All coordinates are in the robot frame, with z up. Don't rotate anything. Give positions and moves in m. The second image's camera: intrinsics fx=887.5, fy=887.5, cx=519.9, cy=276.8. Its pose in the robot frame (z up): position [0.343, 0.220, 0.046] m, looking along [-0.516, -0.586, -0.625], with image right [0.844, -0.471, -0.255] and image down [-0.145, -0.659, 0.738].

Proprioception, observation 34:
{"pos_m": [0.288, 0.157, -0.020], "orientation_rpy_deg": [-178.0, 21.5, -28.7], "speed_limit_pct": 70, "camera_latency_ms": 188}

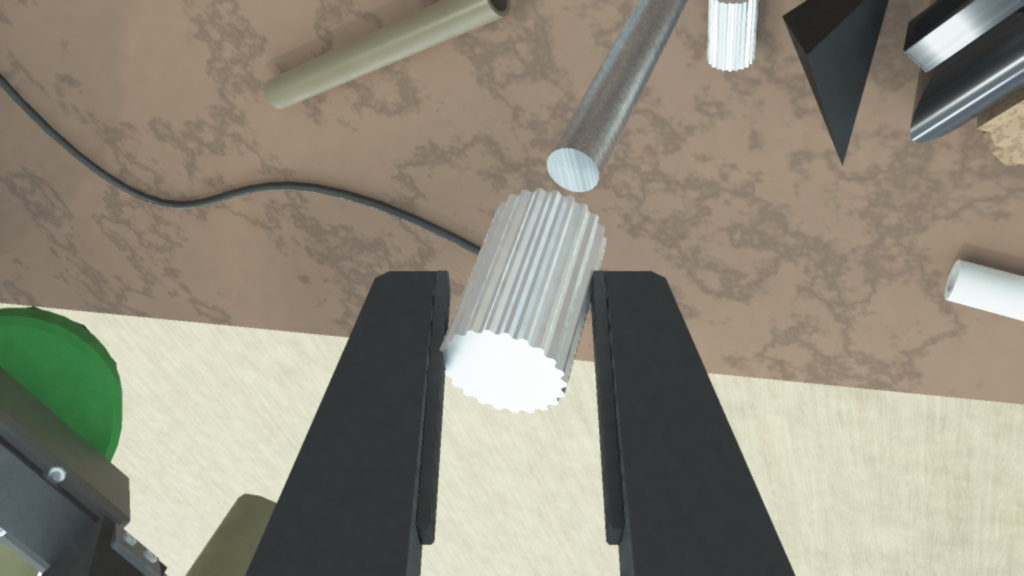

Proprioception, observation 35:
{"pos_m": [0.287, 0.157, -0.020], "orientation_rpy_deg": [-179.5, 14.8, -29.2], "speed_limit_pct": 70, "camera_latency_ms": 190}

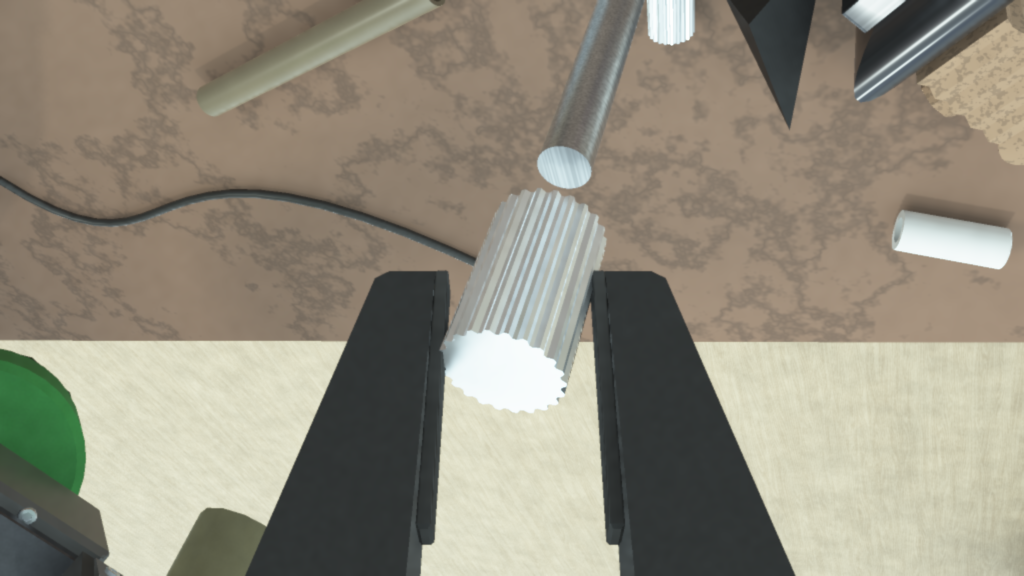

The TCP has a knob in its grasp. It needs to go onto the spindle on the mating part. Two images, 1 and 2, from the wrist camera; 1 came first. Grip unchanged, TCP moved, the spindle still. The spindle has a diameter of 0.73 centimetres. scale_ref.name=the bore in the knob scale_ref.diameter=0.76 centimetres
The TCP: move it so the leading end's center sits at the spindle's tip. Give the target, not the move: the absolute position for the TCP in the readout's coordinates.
[0.287, 0.159, -0.030]
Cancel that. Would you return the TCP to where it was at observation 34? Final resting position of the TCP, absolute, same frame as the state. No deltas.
[0.288, 0.157, -0.020]
